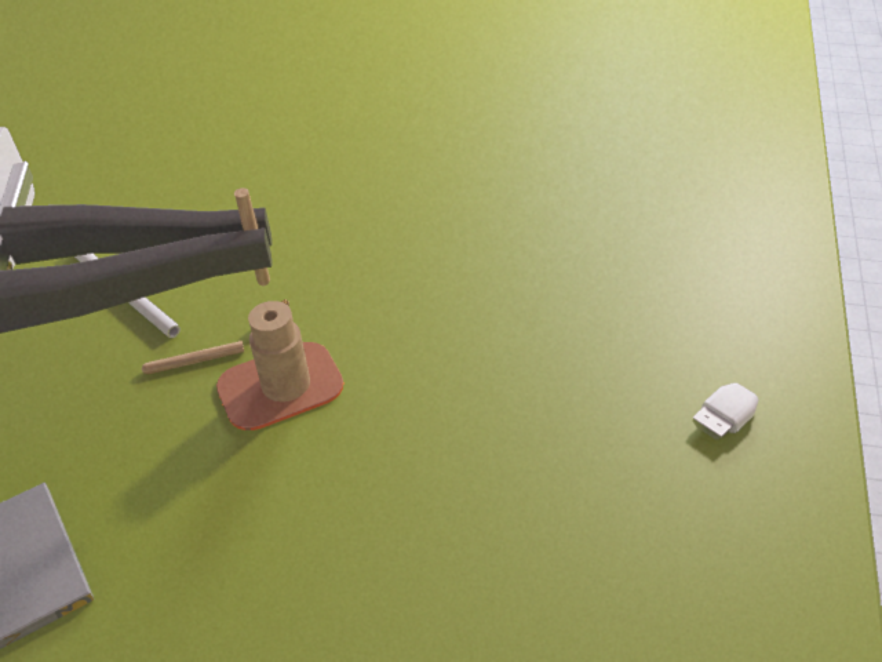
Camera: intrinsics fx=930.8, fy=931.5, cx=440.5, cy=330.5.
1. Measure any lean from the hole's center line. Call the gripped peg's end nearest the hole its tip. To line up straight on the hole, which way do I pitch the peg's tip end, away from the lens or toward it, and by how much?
Toward the lens, 2°

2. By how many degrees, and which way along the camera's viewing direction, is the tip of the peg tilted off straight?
2° away from the camera

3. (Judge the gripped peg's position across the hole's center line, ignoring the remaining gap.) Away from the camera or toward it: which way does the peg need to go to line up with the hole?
toward
